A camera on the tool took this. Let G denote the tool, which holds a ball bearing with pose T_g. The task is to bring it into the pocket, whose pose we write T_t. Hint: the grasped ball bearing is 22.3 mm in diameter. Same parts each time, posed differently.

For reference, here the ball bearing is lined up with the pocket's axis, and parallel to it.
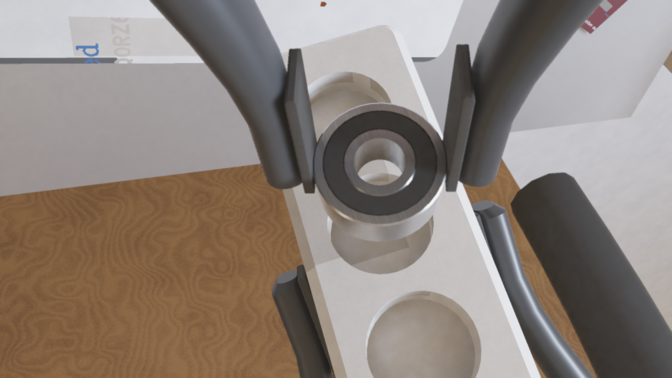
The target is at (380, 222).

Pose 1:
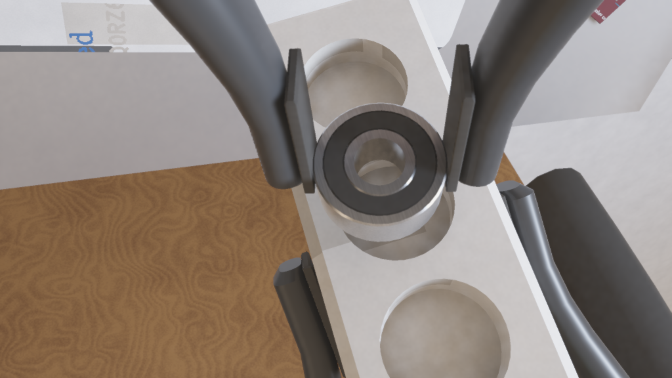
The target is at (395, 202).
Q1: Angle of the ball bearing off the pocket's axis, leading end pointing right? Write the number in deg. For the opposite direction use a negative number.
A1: 0
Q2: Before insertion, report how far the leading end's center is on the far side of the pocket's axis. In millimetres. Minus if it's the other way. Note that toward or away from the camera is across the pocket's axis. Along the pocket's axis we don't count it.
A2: 0.7
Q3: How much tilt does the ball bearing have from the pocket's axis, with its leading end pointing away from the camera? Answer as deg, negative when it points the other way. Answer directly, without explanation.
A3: 0
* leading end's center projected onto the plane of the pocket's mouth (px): (380, 198)

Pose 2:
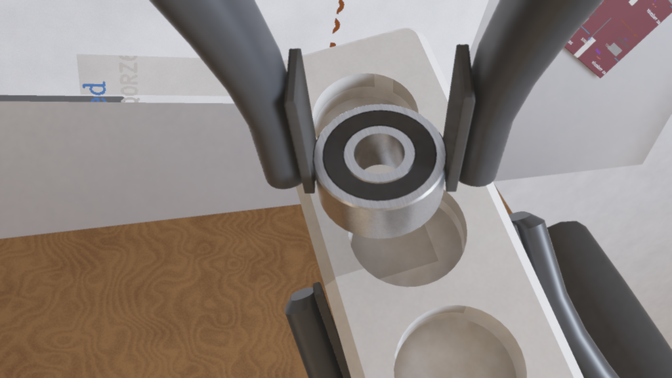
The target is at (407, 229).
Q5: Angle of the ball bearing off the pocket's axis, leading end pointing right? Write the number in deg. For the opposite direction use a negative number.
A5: 1
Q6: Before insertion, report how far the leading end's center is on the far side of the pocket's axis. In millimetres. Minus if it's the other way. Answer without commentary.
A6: 3.3
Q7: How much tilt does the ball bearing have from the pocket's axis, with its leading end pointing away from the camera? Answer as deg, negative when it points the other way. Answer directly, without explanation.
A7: -8
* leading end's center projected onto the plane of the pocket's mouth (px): (380, 213)

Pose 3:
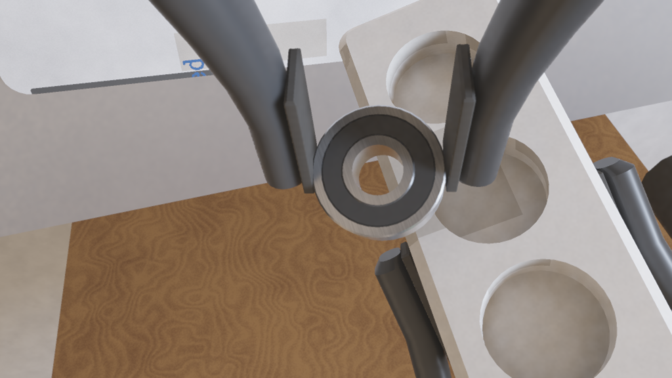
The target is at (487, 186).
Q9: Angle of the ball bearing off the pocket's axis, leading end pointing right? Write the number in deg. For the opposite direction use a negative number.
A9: -3
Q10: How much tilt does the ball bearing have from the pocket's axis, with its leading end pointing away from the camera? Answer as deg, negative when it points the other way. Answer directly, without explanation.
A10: 14
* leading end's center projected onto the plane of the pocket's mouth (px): (395, 203)

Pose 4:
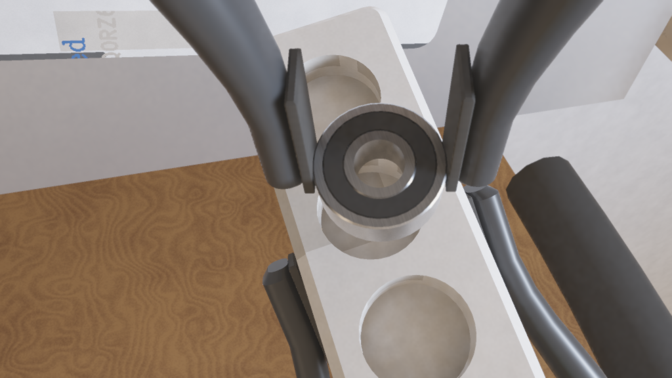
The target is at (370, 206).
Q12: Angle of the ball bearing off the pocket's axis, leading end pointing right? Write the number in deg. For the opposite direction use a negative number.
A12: 1
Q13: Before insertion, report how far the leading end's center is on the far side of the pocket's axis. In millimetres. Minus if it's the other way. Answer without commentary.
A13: -1.8
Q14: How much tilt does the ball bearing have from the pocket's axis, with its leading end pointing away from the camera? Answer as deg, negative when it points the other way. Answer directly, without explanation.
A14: 2
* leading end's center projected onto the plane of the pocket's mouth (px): (380, 214)

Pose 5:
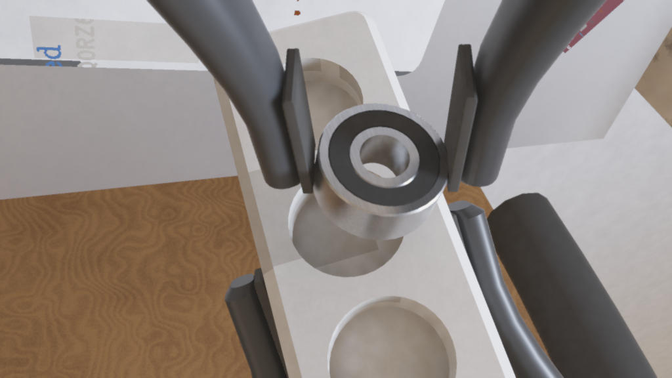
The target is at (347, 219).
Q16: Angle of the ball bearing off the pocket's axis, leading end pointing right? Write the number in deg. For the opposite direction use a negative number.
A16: -9
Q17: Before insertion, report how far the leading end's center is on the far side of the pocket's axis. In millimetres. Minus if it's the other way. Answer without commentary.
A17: 2.9
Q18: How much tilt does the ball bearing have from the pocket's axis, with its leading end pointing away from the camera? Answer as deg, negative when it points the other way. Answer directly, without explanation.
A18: -7
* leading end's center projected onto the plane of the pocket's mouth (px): (372, 206)

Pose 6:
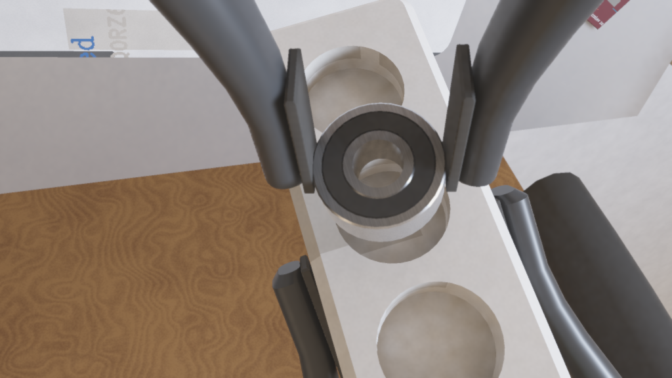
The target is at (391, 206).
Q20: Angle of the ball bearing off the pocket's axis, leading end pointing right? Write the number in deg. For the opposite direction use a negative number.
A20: 4
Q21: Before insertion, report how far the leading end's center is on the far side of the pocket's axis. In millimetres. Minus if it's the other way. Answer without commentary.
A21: 0.7
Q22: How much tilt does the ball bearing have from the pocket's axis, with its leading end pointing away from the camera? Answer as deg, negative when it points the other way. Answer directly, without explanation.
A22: 3
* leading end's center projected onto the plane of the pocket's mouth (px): (381, 203)

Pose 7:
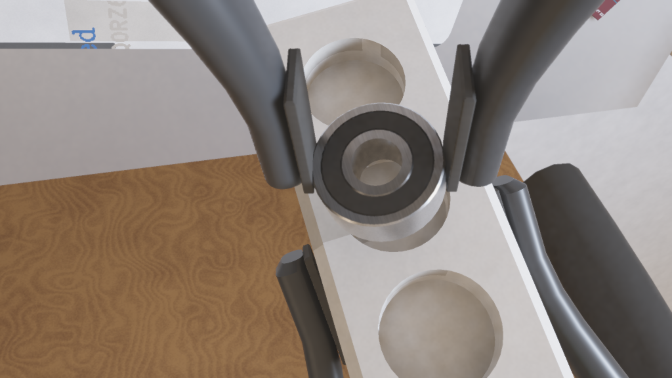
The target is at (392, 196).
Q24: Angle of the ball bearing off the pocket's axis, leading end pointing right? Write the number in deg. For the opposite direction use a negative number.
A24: 7
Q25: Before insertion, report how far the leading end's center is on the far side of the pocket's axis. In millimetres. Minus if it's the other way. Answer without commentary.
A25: -1.9
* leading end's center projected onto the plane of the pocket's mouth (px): (383, 205)
